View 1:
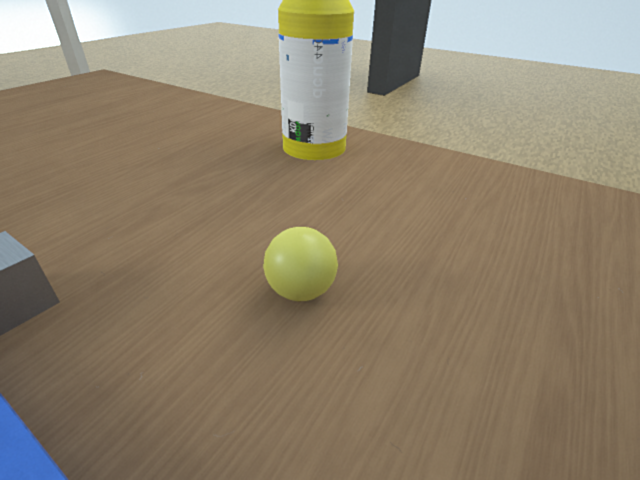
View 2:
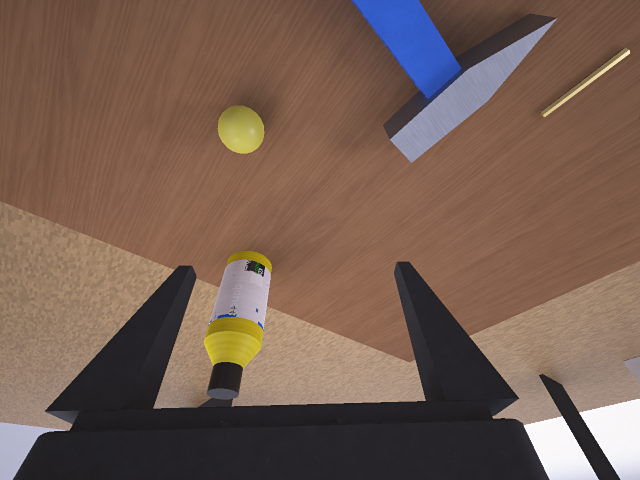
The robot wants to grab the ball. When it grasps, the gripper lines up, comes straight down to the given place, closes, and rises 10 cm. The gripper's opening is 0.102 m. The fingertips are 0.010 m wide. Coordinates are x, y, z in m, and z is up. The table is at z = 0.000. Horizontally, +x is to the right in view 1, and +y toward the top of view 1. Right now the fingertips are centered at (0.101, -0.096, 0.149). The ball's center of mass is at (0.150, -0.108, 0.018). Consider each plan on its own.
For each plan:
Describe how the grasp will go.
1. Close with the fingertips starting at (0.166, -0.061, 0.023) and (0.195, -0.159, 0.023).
The fingers miss it, and close on air.
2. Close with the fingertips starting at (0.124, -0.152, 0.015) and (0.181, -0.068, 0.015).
It's held firmly, and lifts cleanly.
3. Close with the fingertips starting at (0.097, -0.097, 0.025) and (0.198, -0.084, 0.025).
A finger catches its edge, and pushes it aside.
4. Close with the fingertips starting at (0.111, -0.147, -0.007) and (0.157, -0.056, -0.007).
A finger hits the table on the way in.
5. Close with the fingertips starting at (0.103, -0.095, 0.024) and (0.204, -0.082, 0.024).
A finger catches its edge, and pushes it aside.
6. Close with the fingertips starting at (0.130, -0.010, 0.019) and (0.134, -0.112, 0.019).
A finger hits the ball on the way in.
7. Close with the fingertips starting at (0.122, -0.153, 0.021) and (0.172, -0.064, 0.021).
It's held firmly, and lifts cleanly.
